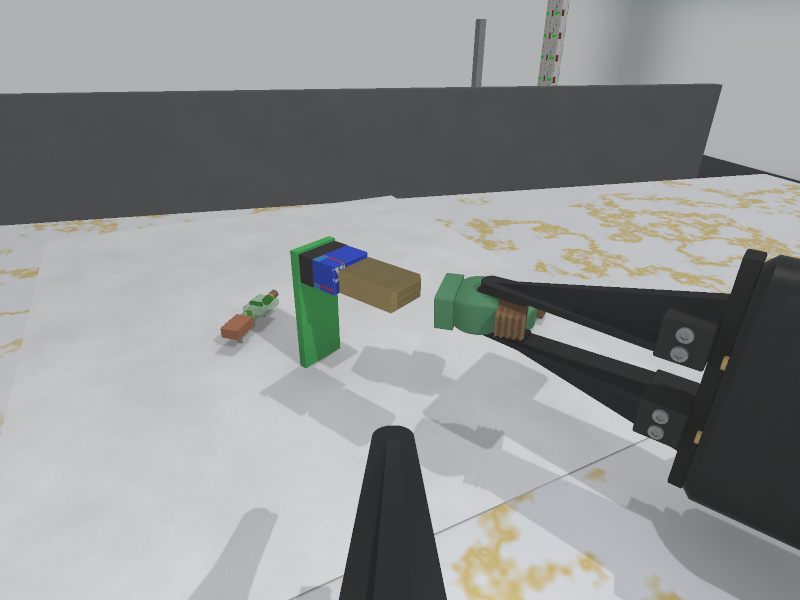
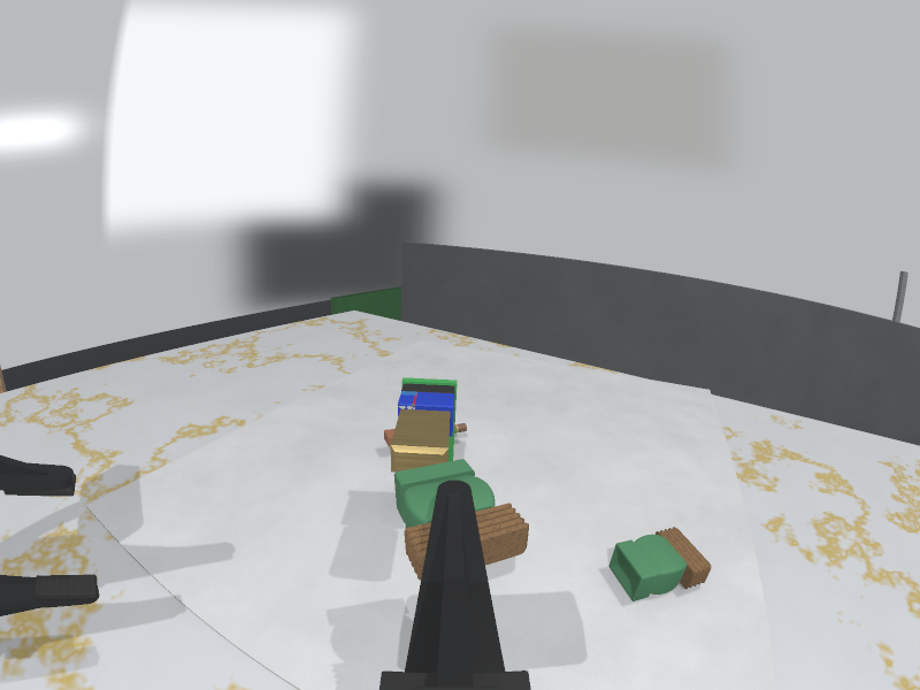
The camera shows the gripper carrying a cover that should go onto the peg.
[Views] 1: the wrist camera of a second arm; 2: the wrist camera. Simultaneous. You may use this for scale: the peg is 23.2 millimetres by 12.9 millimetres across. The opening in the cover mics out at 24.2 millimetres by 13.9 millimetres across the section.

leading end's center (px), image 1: [440, 299]
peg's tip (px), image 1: [409, 294]
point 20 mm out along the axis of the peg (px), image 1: [442, 307]
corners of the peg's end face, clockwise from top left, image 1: [397, 293], [421, 280], [420, 296], [396, 309]
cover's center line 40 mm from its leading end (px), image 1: [524, 310]
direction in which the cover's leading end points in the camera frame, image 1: [-0.96, -0.13, 0.26]
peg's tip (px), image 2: [418, 462]
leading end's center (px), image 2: [430, 484]
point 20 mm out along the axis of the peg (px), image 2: [414, 491]
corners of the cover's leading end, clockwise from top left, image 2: [393, 471], [465, 458], [464, 494], [396, 509]
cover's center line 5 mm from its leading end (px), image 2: [435, 491]
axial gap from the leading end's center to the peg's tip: 15 mm
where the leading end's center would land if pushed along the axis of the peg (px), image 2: [432, 463]
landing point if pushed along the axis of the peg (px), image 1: [415, 290]

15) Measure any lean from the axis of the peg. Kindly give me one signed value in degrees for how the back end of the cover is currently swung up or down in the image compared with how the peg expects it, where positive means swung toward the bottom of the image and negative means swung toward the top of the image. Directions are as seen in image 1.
-12°

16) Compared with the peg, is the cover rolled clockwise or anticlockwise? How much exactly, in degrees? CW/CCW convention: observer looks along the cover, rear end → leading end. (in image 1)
anticlockwise, 3 degrees

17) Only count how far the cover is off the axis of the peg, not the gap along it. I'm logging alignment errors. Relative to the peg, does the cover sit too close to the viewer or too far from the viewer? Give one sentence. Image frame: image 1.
It sits too far from the viewer.

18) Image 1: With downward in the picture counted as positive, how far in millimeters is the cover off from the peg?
-3 mm

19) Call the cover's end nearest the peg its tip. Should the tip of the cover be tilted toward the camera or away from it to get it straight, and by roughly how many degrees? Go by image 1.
Away from the camera, 18°
